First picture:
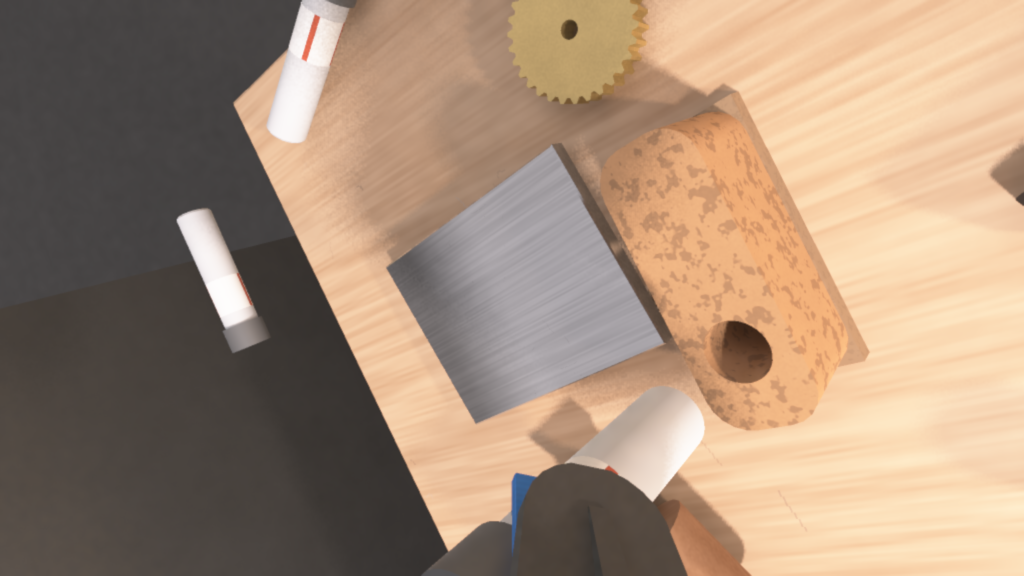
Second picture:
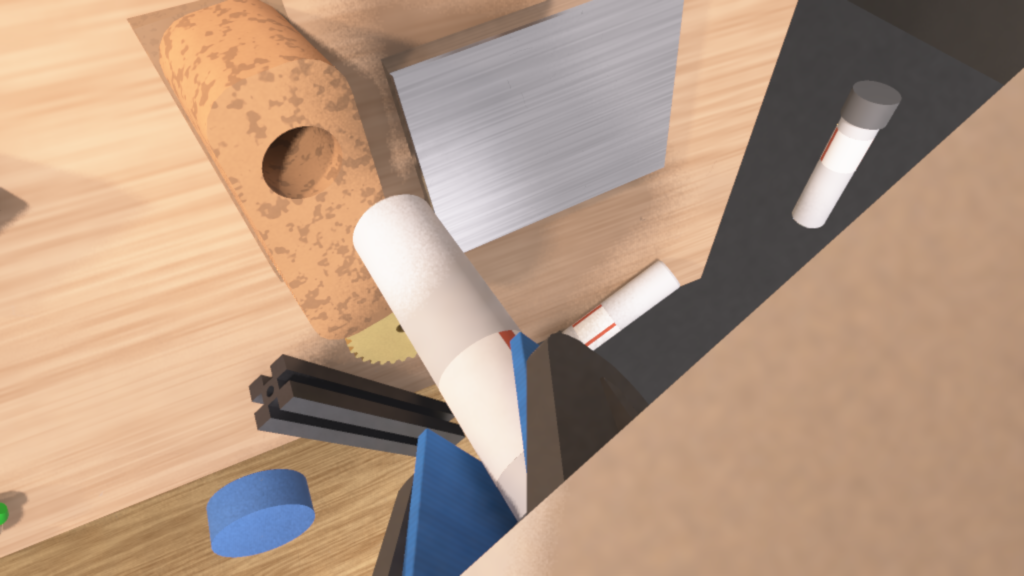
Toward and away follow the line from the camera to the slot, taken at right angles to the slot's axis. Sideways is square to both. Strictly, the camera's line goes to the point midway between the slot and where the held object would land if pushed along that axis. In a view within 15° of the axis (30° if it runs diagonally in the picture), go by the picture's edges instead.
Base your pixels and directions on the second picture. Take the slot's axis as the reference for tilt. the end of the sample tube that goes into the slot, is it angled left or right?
right
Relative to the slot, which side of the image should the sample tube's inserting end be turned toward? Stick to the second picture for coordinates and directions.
Left
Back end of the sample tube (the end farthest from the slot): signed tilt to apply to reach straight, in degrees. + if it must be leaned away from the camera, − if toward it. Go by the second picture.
-3°
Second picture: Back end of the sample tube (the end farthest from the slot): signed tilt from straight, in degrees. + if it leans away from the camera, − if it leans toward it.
3°
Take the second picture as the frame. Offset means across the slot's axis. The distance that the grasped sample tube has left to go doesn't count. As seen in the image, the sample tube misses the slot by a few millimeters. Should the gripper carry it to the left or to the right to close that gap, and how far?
To the left, 5.7 mm
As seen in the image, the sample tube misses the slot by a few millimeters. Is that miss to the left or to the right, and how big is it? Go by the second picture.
To the right, 5.7 mm
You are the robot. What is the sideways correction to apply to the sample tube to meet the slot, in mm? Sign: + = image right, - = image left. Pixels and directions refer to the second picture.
-5.7 mm
